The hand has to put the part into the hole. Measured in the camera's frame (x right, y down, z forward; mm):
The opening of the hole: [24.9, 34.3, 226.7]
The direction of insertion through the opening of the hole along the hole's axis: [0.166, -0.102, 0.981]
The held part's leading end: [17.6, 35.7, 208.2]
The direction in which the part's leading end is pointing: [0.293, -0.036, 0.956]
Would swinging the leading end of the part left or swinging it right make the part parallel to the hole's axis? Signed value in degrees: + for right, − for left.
-7
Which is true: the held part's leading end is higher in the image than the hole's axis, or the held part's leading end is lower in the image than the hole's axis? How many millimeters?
0.5 mm higher
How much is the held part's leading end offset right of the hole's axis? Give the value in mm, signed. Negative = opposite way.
-4.1
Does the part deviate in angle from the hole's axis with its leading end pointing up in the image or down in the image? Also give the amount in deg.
4° down
